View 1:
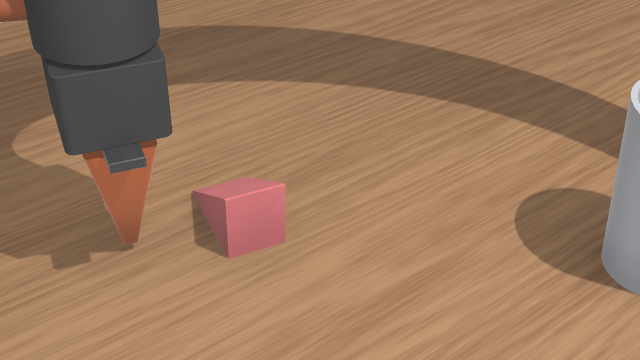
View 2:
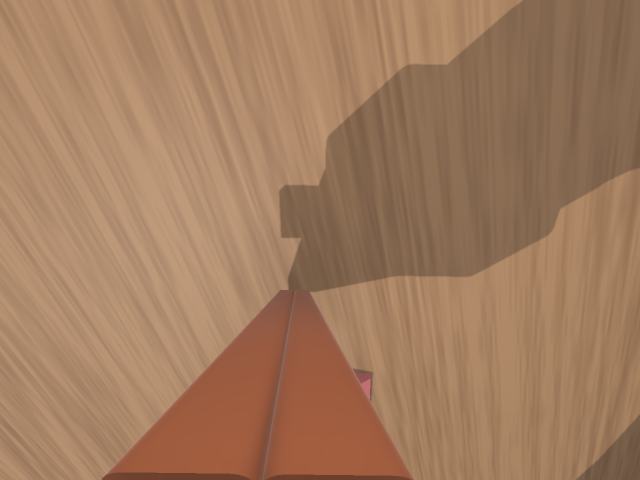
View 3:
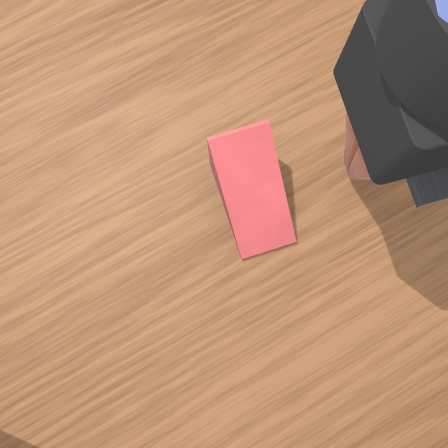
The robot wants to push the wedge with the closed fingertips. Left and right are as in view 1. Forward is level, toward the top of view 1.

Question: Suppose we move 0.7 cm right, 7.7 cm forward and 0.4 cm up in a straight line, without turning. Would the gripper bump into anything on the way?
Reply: No.
